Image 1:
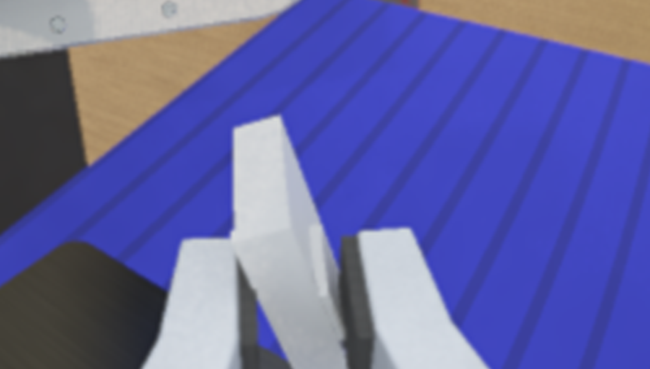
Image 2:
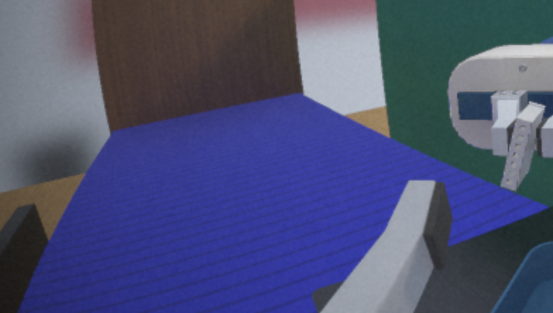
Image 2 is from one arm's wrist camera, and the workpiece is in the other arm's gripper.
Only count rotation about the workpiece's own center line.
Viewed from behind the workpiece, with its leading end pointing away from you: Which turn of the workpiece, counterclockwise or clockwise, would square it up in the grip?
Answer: clockwise
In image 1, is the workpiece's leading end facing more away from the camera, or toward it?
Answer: away
